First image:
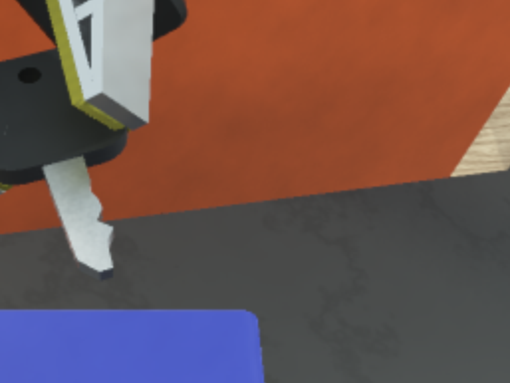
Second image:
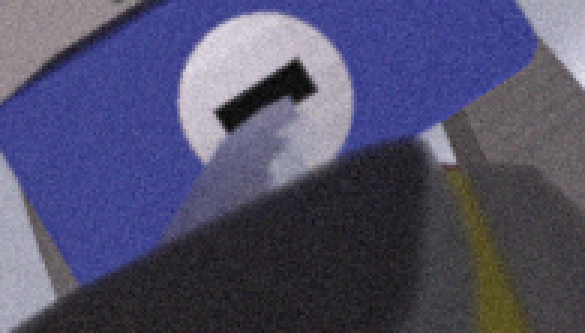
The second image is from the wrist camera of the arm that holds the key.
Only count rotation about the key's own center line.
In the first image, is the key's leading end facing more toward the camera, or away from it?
Toward
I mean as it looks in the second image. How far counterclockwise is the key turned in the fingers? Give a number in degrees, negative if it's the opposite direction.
+31
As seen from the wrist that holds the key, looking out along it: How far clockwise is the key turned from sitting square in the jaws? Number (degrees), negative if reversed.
-31
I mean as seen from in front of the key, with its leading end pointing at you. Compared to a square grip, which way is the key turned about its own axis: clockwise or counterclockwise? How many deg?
31° clockwise
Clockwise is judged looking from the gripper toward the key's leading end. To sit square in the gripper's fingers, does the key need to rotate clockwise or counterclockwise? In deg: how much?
31° clockwise
